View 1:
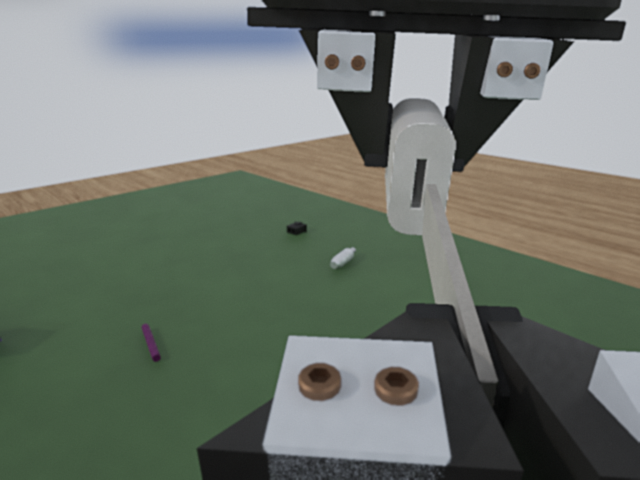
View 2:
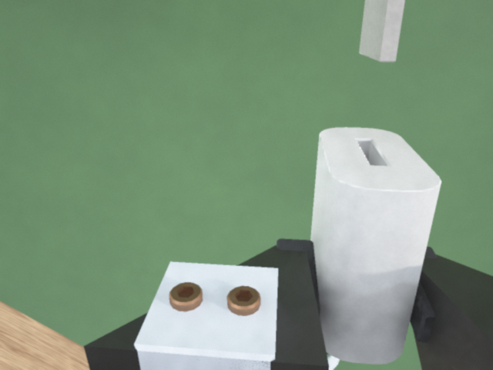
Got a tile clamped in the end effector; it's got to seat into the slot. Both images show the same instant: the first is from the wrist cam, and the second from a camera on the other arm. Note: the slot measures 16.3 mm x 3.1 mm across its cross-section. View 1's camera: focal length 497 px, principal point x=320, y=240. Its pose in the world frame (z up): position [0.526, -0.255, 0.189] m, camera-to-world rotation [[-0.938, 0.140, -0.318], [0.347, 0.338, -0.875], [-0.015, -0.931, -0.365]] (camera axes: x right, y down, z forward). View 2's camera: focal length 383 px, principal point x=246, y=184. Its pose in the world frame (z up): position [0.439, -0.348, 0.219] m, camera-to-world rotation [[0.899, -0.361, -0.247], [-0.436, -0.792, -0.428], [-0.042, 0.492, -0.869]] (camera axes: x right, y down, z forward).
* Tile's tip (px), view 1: x=428, y=210
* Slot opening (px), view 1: x=418, y=184
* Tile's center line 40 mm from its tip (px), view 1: x=447, y=286
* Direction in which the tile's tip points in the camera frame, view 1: [0.09, -0.46, 0.88]
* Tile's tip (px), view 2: x=375, y=57
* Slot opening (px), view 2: x=371, y=150
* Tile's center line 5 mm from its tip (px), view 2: x=379, y=28
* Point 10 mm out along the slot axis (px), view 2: x=378, y=100
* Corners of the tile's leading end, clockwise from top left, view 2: x=358, y=53, x=371, y=53, x=395, y=62, x=379, y=62
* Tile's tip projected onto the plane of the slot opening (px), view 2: x=363, y=149
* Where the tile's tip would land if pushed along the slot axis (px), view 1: x=423, y=187
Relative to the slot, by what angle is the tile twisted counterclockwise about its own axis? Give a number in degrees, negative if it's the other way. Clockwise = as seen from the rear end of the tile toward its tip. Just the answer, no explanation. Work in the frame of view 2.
3
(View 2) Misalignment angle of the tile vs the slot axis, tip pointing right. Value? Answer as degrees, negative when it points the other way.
0
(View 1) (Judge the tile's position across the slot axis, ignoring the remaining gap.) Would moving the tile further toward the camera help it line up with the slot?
Yes
